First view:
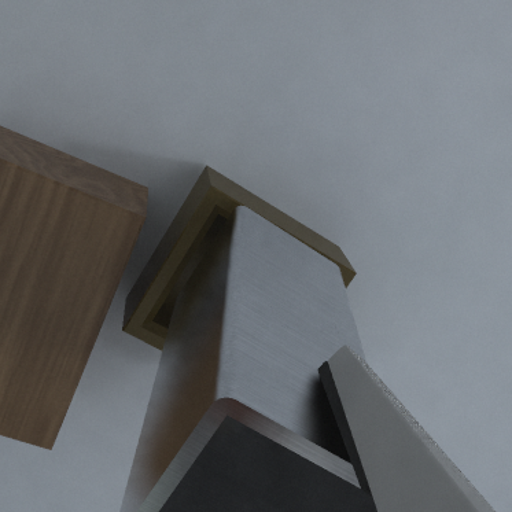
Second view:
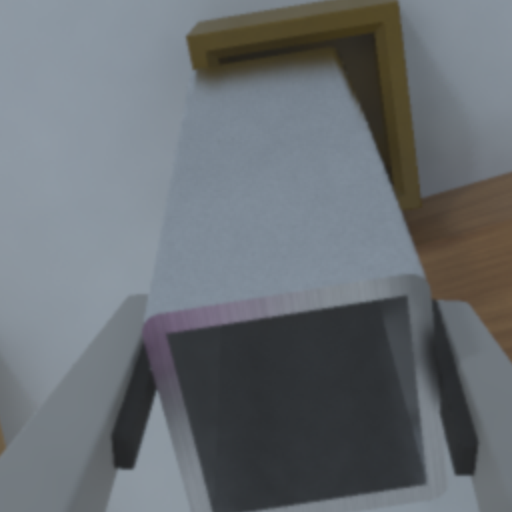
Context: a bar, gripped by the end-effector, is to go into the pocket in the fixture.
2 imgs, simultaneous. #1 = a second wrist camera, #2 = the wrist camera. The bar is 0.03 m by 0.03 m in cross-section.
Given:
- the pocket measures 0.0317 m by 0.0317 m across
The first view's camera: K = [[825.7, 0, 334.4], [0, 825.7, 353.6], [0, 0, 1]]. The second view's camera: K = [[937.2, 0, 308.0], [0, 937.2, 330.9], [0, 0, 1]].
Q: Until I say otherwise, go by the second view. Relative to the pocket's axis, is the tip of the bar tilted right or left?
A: Left
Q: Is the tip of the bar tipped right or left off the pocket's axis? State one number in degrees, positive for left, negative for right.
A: 4
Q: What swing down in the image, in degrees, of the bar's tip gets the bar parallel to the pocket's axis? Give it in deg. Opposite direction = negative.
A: 5
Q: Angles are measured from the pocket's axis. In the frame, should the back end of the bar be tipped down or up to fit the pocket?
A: up
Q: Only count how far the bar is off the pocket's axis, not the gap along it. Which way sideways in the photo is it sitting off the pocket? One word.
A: left
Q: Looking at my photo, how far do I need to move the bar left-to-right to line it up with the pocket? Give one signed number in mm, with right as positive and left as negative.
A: +6.5 mm
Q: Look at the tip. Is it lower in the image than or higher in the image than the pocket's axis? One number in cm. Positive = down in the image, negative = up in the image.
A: 0.05
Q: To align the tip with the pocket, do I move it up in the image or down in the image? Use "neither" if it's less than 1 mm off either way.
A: neither
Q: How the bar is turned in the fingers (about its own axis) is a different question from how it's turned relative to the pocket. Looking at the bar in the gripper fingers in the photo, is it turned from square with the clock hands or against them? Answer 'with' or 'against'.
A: against
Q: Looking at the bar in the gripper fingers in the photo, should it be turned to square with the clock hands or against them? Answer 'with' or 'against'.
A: with
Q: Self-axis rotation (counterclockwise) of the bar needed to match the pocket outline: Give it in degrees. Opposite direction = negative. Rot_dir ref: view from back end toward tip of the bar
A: 1
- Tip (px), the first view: [258, 286]
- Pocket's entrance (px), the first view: [241, 302]
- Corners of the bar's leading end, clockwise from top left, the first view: [238, 201], [343, 269], [276, 364], [172, 303]
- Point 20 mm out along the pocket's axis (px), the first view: [248, 332]
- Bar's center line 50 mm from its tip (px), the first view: [258, 373]
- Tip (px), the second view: [275, 132]
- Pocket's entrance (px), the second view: [308, 125]
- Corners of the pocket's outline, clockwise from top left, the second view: [217, 59], [375, 33], [394, 188], [246, 211]
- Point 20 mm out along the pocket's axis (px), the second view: [308, 150]
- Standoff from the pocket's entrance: 0.35 cm
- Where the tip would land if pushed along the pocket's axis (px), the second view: [276, 128]
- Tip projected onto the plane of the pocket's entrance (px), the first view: [256, 281]
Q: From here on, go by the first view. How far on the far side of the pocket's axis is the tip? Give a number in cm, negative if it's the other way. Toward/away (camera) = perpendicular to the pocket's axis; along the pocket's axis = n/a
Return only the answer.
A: -0.41
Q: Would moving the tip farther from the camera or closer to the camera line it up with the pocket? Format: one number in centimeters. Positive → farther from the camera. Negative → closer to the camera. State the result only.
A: 0.41
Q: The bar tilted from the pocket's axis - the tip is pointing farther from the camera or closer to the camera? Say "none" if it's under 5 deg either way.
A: none
